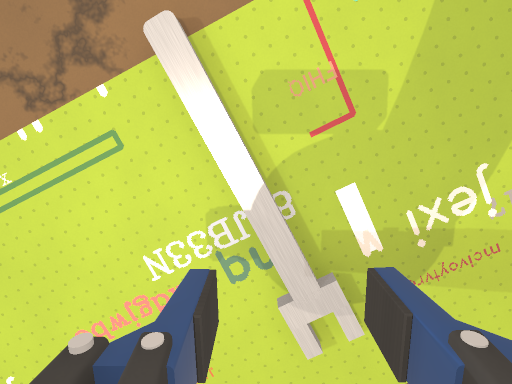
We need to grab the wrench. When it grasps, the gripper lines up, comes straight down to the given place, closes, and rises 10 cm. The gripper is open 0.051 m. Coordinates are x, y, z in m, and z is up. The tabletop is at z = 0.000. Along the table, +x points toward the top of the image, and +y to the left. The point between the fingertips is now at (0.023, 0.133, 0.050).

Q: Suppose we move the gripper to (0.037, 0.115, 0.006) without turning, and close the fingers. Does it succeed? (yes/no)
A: no
